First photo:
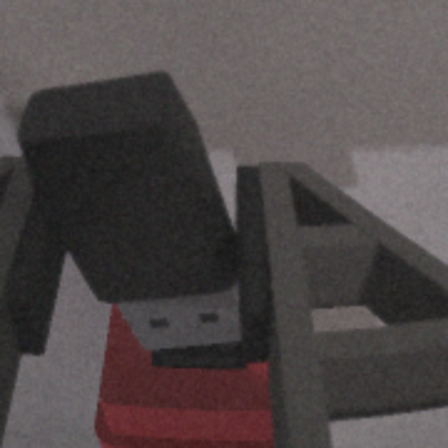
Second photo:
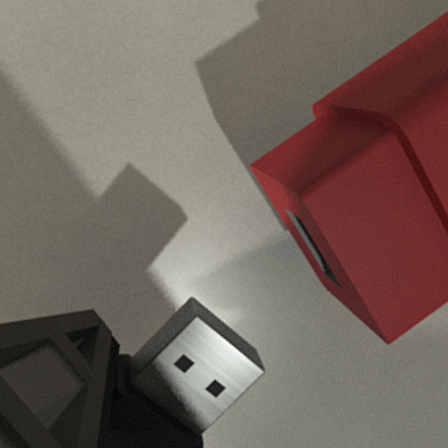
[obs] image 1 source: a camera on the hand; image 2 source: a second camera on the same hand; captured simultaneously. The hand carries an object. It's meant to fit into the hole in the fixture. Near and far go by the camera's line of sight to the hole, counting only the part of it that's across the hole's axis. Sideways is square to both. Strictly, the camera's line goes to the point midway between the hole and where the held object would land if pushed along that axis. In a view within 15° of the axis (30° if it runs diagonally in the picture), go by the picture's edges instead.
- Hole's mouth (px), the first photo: [199, 353]
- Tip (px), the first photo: [197, 330]
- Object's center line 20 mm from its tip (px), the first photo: [144, 221]
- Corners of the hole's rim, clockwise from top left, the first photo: [153, 336], [247, 339], [247, 369], [150, 366]
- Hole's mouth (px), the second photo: [313, 248]
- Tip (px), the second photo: [228, 332]
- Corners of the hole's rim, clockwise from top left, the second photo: [284, 207], [299, 218], [343, 289], [325, 274]
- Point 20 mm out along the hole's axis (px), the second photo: [191, 334]
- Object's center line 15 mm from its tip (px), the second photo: [147, 414]
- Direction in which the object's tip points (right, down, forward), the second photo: [0.68, -0.73, -0.09]
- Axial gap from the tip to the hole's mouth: 15.5 mm
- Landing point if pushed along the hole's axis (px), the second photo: [329, 260]
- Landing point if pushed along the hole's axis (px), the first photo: [198, 381]
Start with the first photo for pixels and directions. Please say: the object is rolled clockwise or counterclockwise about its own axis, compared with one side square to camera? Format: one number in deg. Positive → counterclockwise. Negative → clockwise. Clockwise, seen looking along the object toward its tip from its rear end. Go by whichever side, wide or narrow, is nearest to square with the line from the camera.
-22
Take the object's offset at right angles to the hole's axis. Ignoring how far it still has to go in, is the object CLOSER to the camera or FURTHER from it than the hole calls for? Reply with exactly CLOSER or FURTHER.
CLOSER
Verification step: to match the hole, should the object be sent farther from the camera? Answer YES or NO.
YES
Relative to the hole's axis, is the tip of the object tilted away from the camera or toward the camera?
Toward
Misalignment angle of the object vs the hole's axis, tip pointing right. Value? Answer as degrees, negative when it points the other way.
14
